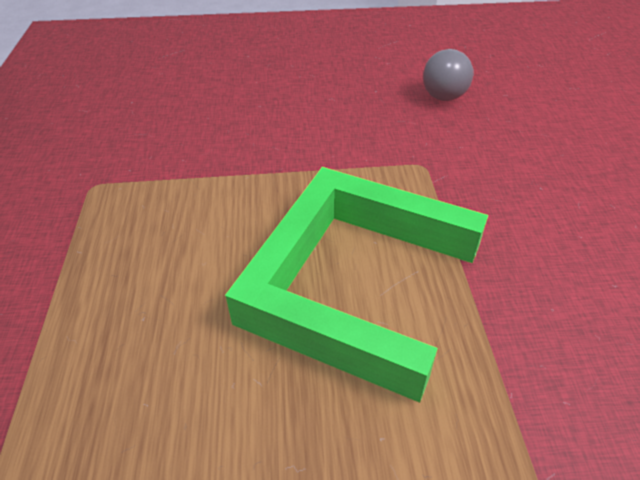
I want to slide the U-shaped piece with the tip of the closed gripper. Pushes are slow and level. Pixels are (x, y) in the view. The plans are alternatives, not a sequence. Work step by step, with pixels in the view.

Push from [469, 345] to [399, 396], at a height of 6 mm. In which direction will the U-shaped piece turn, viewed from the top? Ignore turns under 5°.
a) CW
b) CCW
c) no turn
Center of mass: [343, 261]
Looking along the push, its line passes 96 mm left of the center of mass.
Pushing on the left turns it clockwise.
Answer: a

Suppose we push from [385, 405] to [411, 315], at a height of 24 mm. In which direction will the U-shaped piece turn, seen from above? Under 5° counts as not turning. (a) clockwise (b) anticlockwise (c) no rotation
Center of mass: [343, 261]
Looking along the push, its line passes 55 mm right of the center of mass.
Pushing on the right turns it counterclockwise.
Answer: b

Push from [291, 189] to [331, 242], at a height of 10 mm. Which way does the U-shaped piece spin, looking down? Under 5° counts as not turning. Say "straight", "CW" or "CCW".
Center of mass: [343, 261]
Looking along the push, its line passes 4 mm left of the center of mass.
The fingertip meets that side 36° from head-on, so it slides along it, and the force ends up left of the center of mass.
That turns it clockwise.
Answer: CW

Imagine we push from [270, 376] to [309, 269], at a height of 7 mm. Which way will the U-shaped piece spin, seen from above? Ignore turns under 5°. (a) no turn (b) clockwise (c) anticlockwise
Center of mass: [343, 261]
Looking along the push, its line passes 23 mm left of the center of mass.
Pushing on the left turns it clockwise.
Answer: b

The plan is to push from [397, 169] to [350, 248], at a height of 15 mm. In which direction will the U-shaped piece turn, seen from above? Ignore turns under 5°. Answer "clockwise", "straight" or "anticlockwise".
Center of mass: [343, 261]
Looking along the push, its line passes 1 mm right of the center of mass.
That leaves almost no lever to turn it.
Answer: straight

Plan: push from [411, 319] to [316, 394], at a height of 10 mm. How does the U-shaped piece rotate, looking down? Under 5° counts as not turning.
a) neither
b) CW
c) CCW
Center of mass: [343, 261]
Looking along the push, its line passes 62 mm left of the center of mass.
Pushing on the left turns it clockwise.
Answer: b
